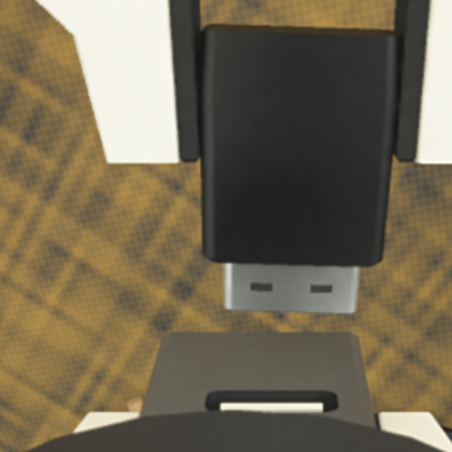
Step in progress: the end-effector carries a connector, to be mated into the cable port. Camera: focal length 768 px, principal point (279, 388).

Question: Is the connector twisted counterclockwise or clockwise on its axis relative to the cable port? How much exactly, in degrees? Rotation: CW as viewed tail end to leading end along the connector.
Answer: 0°
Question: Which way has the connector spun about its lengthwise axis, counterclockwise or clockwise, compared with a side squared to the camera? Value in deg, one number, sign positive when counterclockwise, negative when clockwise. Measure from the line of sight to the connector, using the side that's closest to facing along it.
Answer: 2
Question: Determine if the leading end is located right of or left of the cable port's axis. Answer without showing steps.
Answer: right
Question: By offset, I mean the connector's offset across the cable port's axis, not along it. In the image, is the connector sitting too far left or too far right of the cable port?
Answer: Right
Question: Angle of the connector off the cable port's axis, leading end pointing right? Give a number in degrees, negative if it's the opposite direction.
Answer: -2
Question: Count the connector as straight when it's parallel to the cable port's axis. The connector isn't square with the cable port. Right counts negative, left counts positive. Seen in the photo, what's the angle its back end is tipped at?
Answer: -2°
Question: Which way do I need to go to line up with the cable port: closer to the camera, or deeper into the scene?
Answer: Closer to the camera.
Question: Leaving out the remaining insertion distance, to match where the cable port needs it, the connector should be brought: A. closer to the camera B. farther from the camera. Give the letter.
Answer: A
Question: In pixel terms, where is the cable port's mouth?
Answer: (271, 400)
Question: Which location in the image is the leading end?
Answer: (290, 305)
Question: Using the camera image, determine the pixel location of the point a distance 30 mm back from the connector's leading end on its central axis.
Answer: (300, 37)
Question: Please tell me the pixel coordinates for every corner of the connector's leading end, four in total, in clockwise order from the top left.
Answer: (225, 296), (354, 300), (357, 315), (222, 311)
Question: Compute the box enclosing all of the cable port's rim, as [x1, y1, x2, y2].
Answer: [203, 390, 339, 412]
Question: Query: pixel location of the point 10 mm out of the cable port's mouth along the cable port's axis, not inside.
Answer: (271, 330)
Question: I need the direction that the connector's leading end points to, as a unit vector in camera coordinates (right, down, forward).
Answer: [-0.03, 0.87, 0.48]
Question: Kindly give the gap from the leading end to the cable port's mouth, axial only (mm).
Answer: 12 mm
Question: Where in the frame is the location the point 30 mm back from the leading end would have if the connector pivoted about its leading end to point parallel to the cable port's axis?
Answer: (292, 38)
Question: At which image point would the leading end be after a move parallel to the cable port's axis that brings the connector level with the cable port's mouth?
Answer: (289, 388)
